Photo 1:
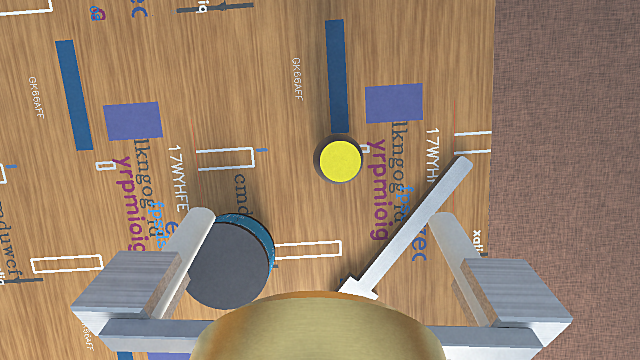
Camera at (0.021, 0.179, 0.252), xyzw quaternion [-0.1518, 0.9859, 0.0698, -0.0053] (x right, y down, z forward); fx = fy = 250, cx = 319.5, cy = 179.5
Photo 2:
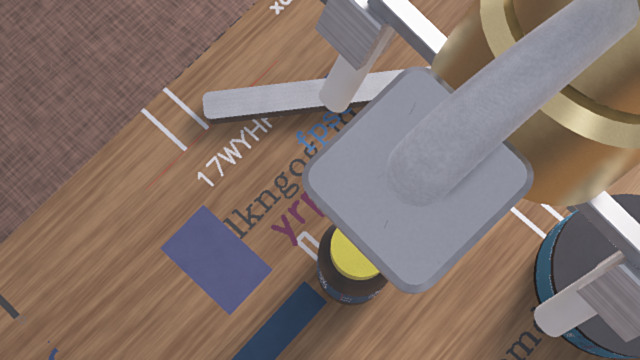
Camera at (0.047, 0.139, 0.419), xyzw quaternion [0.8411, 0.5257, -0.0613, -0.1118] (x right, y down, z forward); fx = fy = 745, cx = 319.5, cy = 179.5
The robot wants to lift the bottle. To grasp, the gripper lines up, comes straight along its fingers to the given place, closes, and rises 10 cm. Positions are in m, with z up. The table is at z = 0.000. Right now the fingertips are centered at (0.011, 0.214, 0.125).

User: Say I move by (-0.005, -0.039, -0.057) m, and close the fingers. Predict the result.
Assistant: It's held firmly, and lifts cleanly.

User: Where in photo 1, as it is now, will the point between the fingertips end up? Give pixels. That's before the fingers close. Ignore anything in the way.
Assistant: (344, 145)

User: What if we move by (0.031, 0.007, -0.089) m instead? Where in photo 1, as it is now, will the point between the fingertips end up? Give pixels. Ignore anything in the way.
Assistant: (285, 184)

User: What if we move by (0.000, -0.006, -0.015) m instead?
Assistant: (324, 198)

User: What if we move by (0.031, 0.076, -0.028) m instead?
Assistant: (243, 294)

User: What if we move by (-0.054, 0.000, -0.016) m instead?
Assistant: (408, 234)
